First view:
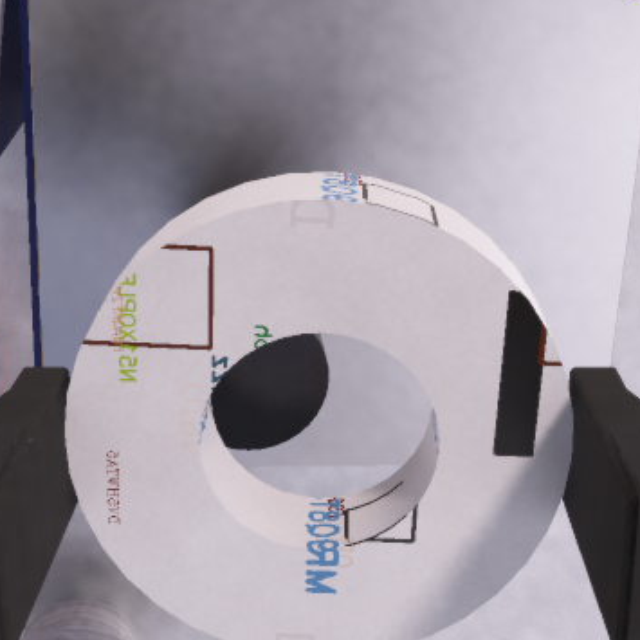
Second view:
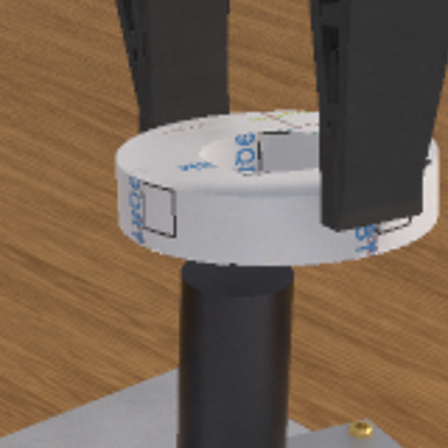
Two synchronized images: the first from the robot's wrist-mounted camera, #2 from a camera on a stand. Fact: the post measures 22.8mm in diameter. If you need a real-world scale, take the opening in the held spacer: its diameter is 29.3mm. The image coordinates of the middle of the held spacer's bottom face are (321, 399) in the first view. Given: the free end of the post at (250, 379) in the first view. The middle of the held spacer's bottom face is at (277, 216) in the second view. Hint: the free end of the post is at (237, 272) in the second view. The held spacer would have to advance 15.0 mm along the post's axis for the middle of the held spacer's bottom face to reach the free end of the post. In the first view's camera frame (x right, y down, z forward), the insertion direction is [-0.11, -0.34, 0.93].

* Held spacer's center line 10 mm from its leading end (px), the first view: (319, 433)
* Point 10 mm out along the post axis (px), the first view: (253, 408)
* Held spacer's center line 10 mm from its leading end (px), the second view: (276, 166)
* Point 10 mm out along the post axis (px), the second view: (238, 226)
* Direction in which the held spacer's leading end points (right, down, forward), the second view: [0.04, 0.95, 0.31]
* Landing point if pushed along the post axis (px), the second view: (274, 286)
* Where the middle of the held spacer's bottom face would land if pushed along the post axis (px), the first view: (312, 356)
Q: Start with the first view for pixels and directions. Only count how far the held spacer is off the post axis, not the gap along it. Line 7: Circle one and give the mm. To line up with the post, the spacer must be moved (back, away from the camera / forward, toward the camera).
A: Back, away from the camera, 2.1 mm
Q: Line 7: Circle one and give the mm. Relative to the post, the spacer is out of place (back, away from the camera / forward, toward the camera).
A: Forward, toward the camera, 2.1 mm
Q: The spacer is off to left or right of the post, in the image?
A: Right
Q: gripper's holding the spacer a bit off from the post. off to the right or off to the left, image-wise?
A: to the right
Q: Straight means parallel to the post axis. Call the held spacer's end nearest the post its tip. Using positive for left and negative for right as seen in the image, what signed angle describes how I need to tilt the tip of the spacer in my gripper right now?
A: 6°
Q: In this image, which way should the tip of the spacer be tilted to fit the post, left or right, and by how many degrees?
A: Left, 6 degrees
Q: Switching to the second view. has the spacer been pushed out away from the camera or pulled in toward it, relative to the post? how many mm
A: pulled in toward the camera, 5.8 mm
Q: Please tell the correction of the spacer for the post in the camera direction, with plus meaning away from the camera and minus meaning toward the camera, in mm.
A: +5.8 mm
